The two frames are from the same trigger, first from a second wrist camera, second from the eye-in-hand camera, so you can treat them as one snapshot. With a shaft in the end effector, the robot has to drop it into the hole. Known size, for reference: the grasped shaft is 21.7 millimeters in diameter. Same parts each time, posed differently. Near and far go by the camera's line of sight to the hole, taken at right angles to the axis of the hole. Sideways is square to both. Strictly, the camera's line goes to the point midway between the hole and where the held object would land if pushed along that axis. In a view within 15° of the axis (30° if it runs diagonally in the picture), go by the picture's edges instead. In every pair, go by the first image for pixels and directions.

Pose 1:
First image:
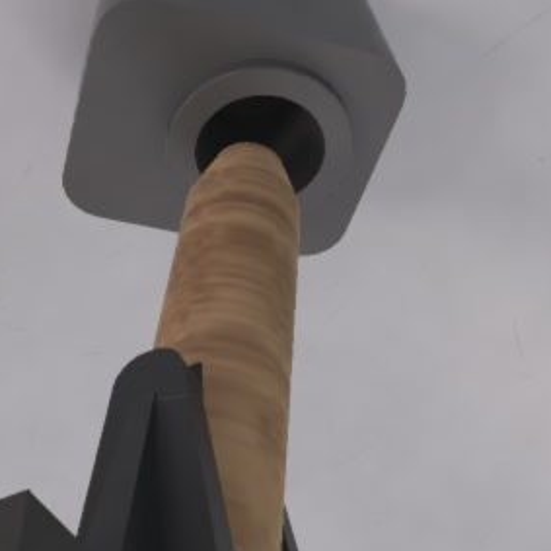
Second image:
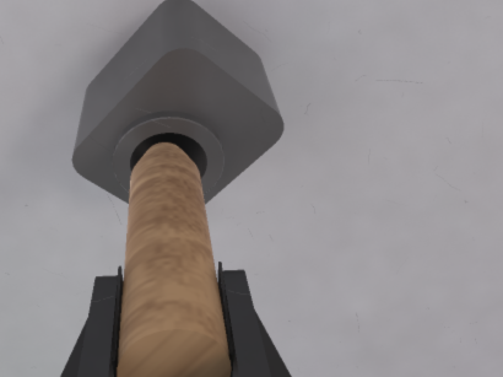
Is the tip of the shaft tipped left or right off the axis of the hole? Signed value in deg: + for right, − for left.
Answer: 9
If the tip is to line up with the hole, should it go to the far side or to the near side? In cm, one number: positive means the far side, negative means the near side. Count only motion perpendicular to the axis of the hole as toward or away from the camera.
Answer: -0.2
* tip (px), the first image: (248, 170)
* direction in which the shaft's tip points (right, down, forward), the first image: [0.10, -0.59, 0.80]

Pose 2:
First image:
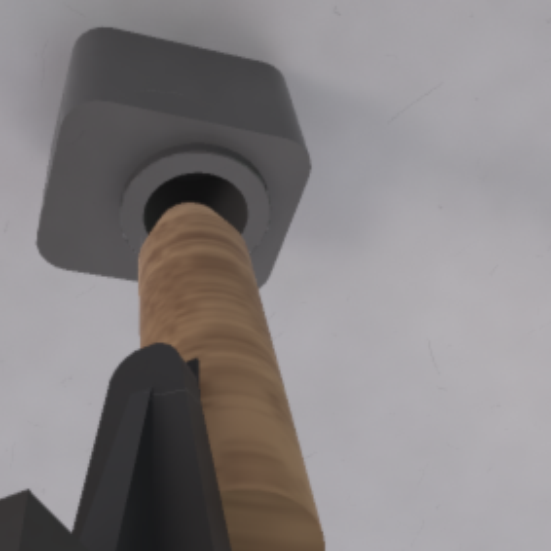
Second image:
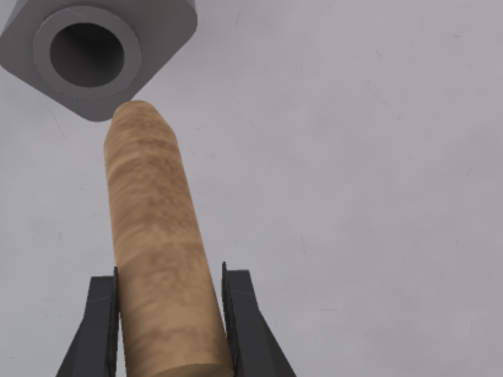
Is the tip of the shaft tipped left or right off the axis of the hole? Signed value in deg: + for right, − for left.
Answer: -2
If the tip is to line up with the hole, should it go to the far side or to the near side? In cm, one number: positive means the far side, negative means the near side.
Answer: 1.8
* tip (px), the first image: (189, 232)
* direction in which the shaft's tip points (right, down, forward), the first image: [-0.11, -0.38, 0.92]

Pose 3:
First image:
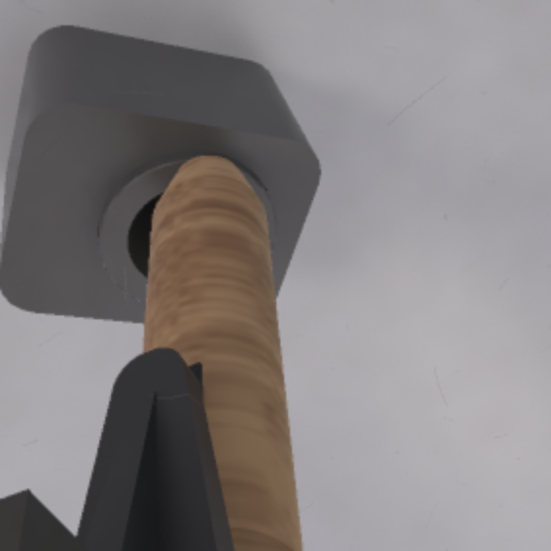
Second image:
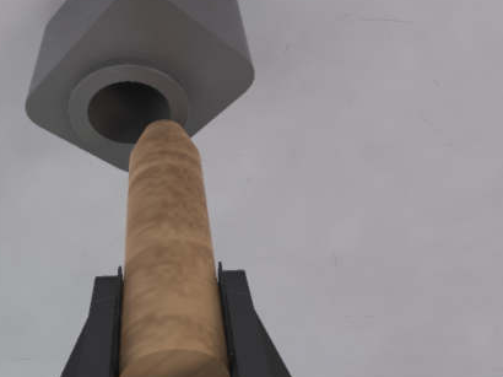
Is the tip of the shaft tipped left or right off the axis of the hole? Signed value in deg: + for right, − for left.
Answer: 9
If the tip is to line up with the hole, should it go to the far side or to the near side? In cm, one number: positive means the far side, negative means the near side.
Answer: 1.2
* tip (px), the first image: (209, 184)
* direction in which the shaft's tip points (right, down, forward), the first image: [-0.03, -0.54, 0.84]

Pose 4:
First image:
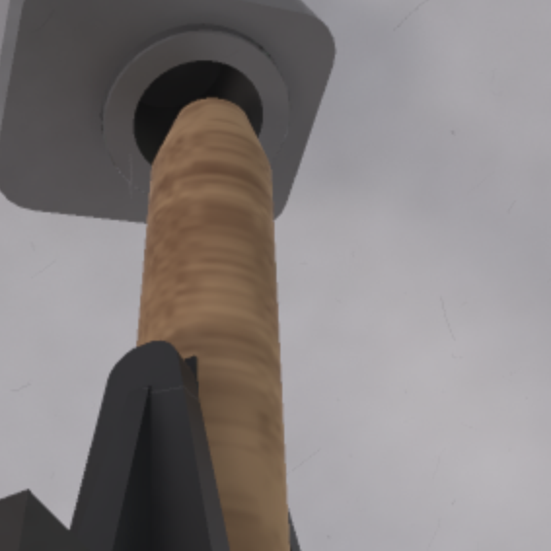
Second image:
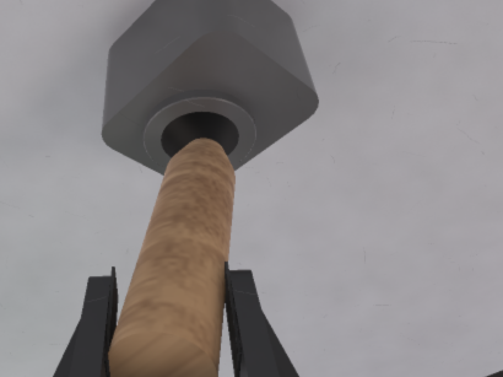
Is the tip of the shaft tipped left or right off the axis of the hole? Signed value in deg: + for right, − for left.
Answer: 18
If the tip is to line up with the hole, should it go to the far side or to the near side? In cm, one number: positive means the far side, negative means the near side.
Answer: 0.1
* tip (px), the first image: (212, 125)
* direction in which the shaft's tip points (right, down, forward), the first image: [0.00, -0.71, 0.70]

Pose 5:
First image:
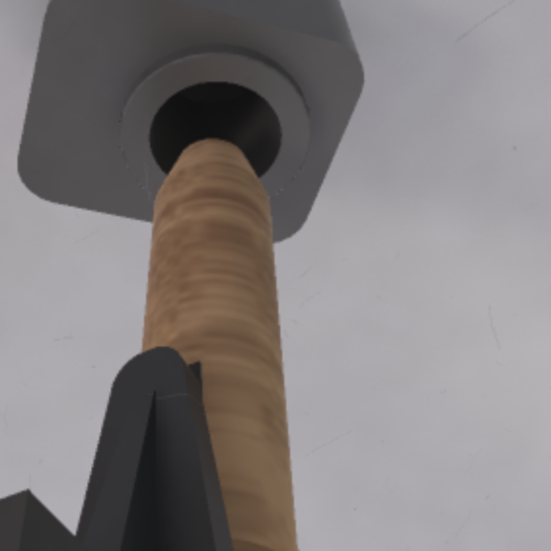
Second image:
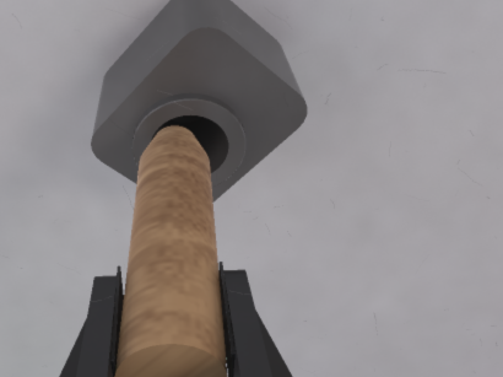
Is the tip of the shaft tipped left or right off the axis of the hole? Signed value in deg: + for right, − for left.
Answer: 2
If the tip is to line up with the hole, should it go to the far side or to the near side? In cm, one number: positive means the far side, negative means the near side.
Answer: -0.6
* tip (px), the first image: (212, 167)
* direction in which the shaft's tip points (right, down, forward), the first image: [-0.01, -0.59, 0.80]

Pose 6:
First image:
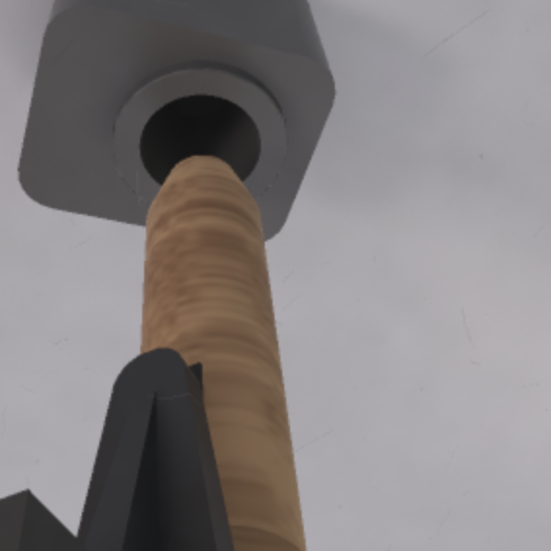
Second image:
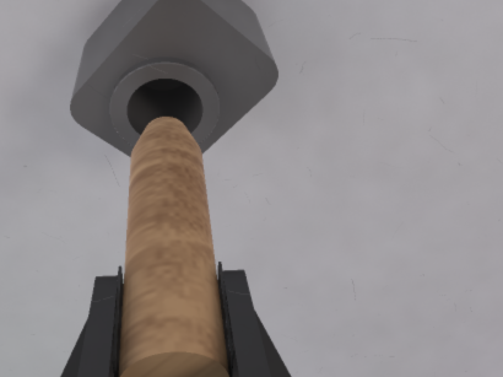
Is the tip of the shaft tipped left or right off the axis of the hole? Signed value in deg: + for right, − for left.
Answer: 0
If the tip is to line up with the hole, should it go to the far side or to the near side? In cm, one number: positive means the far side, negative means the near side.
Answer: 0.0
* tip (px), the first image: (202, 184)
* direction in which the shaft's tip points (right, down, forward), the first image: [-0.05, -0.54, 0.84]
